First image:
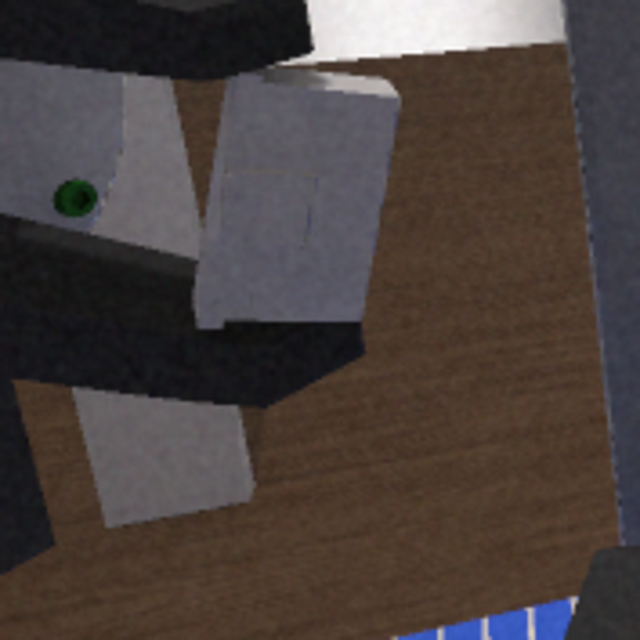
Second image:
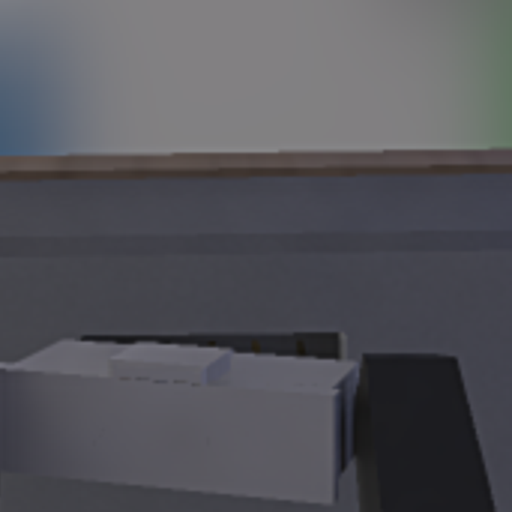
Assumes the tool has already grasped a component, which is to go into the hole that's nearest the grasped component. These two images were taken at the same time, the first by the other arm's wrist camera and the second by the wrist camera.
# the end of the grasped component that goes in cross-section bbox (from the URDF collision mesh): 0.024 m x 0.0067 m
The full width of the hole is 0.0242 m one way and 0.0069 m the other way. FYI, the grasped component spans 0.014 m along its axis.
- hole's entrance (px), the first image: (582, 163)
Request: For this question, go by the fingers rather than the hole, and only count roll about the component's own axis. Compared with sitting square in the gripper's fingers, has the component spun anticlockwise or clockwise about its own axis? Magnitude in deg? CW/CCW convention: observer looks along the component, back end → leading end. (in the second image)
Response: clockwise, 2.0°
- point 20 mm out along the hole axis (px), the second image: (220, 479)
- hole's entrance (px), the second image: (212, 370)
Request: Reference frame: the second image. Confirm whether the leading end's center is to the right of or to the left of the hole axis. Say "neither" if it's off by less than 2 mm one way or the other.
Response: neither
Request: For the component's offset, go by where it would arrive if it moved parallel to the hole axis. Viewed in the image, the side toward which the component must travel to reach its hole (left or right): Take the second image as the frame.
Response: Right
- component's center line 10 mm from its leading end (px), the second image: (171, 420)
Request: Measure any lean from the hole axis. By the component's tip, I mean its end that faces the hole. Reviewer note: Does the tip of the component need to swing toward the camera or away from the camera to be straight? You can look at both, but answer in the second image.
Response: The tip needs to swing 14.8° toward the camera.
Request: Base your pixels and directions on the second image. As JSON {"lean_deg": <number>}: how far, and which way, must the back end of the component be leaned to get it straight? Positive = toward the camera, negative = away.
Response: {"lean_deg": -14.8}
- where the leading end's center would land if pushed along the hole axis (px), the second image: (201, 293)
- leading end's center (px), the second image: (207, 393)
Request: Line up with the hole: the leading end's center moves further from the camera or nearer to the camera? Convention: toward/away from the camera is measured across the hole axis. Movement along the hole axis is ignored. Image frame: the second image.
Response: further
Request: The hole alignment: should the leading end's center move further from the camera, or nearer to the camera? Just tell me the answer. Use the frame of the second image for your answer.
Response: further
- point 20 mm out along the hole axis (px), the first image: (386, 185)
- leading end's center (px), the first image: (376, 200)
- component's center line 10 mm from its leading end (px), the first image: (264, 193)
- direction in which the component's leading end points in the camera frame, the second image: [0.28, 0.11, 0.95]
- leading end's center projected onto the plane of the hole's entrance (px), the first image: (584, 176)
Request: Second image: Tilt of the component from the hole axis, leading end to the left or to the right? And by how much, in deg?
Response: right, 15.6°
